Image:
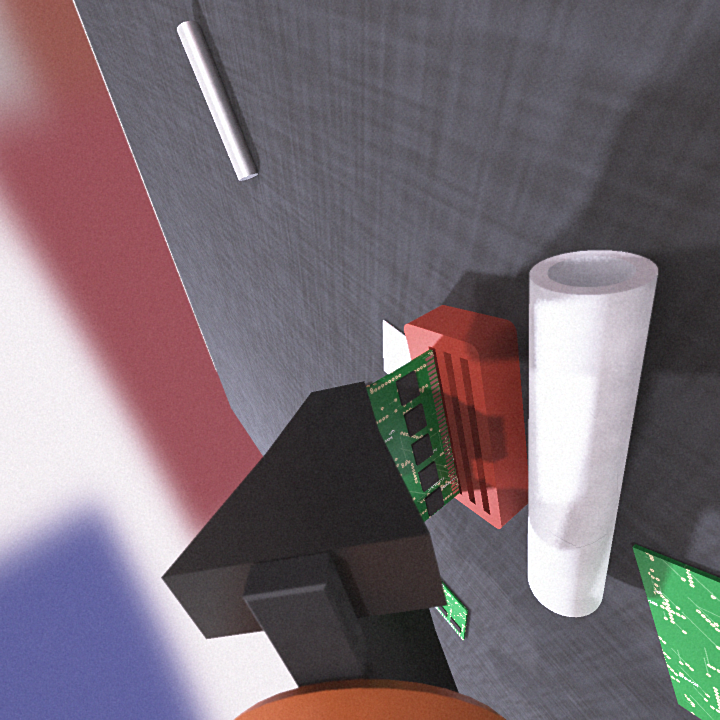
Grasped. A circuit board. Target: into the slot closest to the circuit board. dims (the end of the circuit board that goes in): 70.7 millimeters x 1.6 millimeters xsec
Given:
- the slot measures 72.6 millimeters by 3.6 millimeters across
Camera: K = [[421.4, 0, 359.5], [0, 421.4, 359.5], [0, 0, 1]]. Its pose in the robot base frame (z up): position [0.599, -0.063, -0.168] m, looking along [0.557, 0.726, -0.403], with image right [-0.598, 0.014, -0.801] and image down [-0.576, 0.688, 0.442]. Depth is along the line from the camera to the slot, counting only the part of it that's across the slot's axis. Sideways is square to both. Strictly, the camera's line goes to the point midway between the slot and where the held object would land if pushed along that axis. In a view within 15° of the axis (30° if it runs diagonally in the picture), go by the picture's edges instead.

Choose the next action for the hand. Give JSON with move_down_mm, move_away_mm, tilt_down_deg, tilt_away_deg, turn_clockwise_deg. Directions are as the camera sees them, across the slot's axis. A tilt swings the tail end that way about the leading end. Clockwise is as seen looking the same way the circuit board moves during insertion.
{"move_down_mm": 0.1, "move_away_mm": 0.2, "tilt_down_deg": 0, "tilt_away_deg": 0, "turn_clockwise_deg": 0}
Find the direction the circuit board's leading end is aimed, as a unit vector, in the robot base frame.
[0.01, 0.00, -1.00]
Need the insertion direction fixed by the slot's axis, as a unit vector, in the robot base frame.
[0.00, 0.00, -1.00]
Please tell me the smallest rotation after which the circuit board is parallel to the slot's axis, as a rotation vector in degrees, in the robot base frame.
[0, 0, 0]
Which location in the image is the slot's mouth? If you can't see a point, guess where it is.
(446, 427)
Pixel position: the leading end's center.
(446, 427)
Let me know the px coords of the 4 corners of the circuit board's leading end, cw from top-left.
(430, 352), (433, 353), (459, 490), (457, 488)
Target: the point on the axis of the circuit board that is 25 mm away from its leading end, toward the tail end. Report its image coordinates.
(398, 462)
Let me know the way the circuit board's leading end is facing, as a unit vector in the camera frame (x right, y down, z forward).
[0.80, -0.45, 0.41]
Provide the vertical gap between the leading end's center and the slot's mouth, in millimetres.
0.3 mm
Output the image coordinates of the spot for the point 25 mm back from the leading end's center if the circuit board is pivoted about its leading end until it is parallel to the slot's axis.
(397, 462)
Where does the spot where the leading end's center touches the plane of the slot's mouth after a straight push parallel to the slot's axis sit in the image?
(446, 427)
